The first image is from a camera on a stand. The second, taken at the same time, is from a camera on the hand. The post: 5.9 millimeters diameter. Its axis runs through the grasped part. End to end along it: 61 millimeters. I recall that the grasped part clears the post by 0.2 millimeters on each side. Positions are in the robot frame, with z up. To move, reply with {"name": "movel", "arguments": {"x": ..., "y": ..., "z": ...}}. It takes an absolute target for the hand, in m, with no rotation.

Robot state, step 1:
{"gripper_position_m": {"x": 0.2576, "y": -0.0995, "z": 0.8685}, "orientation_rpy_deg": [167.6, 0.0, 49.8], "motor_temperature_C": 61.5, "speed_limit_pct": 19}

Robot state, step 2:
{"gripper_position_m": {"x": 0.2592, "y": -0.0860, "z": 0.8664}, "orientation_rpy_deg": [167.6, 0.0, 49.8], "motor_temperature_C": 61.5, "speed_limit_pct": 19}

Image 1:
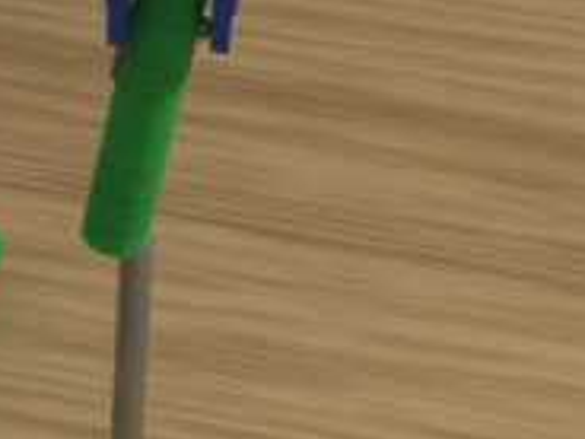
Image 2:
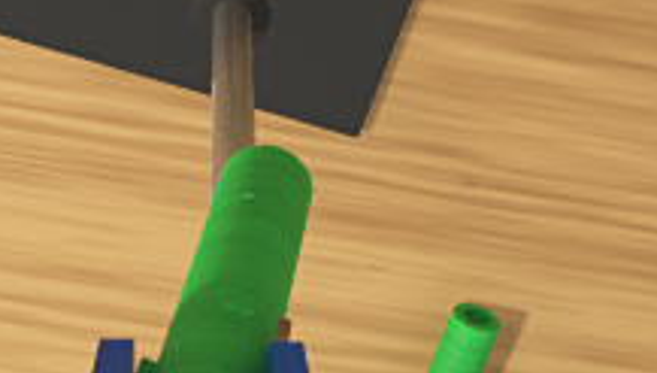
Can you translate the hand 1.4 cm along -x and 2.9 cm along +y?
{"name": "movel", "arguments": {"x": 0.2452, "y": -0.0570, "z": 0.8664}}
